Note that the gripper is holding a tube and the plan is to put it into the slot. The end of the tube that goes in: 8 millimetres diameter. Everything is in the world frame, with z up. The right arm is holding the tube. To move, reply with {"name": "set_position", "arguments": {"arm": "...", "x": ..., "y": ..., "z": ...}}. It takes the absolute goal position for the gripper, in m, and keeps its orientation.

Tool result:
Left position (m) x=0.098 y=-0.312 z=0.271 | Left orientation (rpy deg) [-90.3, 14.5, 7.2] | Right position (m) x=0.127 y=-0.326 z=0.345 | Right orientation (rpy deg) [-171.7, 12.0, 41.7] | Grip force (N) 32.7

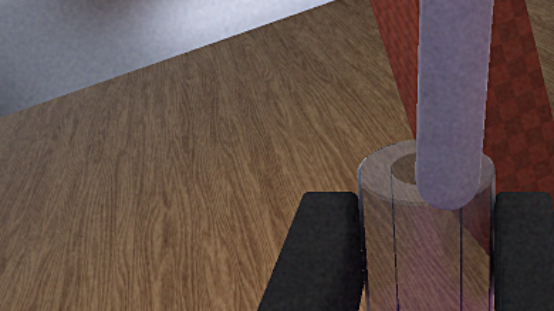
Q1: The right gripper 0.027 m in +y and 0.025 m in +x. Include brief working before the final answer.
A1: Now at x=0.127 y=-0.326 z=0.345
Move by x=0.025 y=0.027 z=0.000
x: 0.127 + 0.025 = 0.152
y: -0.326 + 0.027 = -0.299
z: 0.345 + 0.000 = 0.345
=> {"name": "set_position", "arguments": {"arm": "right", "x": 0.152, "y": -0.299, "z": 0.345}}
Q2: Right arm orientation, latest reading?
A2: [-171.7, 12.0, 41.7]
